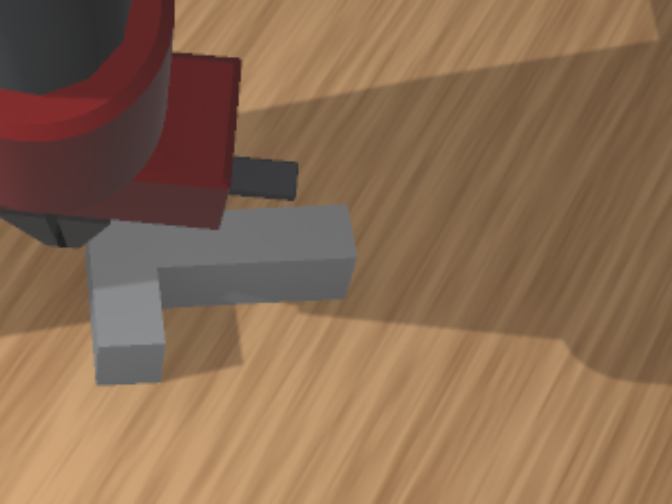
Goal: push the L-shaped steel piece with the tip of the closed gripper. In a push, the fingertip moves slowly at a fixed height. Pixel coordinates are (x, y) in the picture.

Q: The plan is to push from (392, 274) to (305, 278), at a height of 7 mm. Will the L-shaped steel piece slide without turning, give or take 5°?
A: Yes
